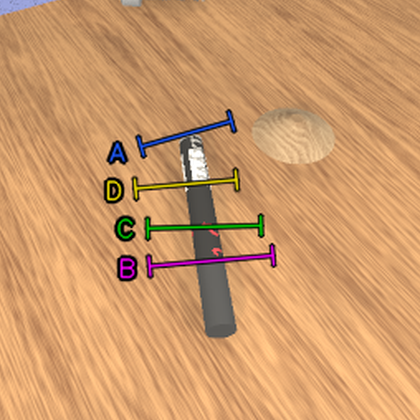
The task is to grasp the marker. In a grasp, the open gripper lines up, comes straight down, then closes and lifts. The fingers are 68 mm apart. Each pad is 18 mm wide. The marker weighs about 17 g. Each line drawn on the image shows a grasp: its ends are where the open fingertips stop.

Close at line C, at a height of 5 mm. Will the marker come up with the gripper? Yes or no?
Yes
